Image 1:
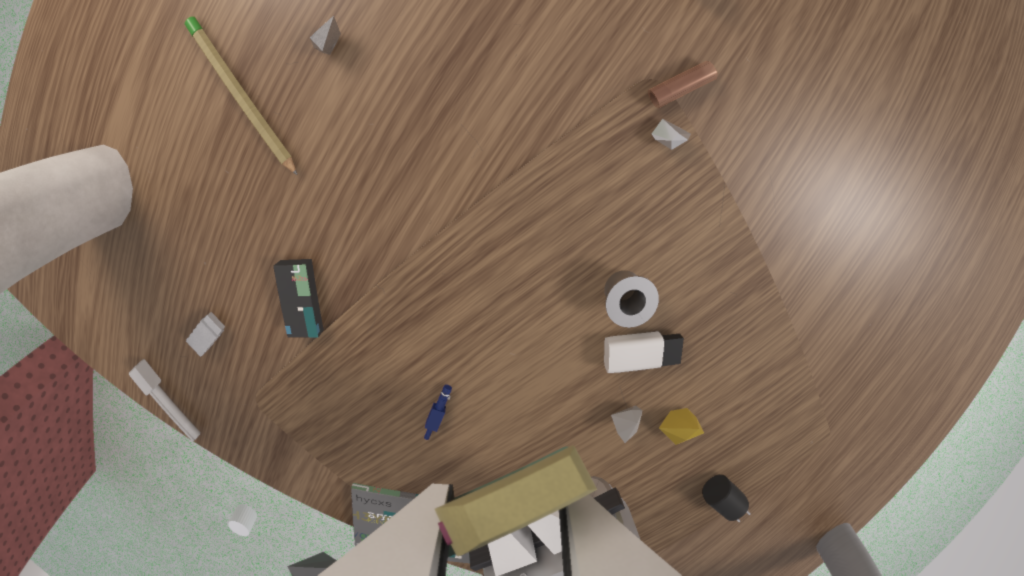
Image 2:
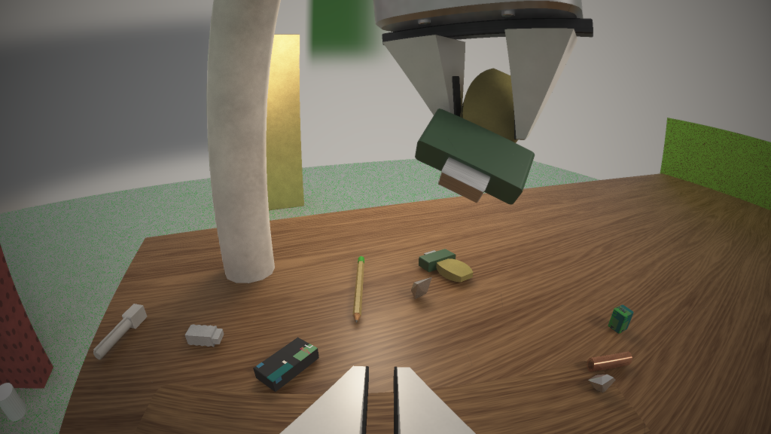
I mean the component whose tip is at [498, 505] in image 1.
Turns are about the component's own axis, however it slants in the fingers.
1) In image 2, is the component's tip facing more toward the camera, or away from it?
Toward
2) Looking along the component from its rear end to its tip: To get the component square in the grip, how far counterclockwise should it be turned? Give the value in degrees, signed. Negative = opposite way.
-27
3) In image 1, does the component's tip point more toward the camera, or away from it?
Away
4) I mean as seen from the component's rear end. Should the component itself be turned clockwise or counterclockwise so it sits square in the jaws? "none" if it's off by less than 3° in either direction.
Clockwise
